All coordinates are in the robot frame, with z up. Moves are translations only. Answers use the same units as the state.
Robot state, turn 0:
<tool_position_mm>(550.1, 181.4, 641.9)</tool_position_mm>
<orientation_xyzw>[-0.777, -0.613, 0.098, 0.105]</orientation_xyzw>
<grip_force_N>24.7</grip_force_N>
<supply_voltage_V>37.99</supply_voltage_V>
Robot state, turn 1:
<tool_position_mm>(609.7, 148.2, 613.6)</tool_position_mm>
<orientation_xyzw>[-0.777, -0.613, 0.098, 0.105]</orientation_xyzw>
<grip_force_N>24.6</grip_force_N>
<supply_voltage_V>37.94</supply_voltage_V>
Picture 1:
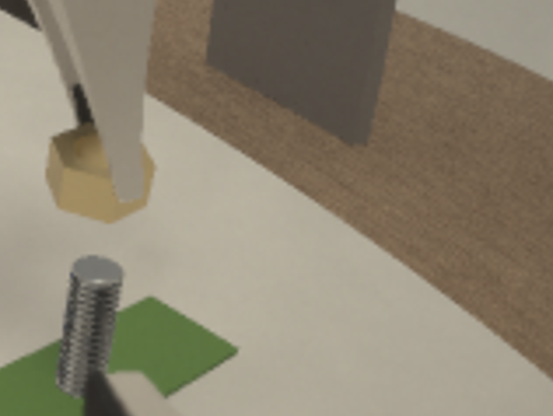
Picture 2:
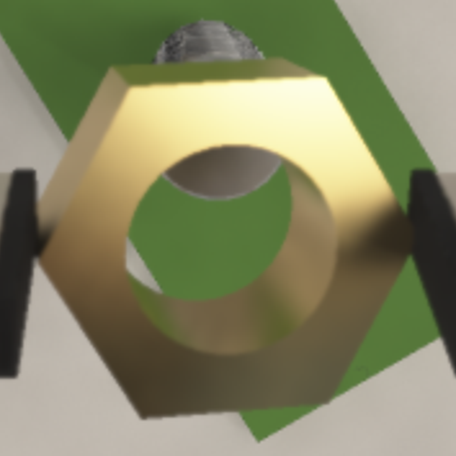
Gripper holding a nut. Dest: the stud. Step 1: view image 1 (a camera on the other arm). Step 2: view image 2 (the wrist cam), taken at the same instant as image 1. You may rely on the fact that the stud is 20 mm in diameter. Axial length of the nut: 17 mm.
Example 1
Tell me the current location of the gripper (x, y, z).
(609.7, 148.2, 613.6)
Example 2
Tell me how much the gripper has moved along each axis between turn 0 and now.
(59.6, -33.2, -28.3)
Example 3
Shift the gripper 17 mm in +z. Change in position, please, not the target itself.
(0.0, 0.0, 17.0)
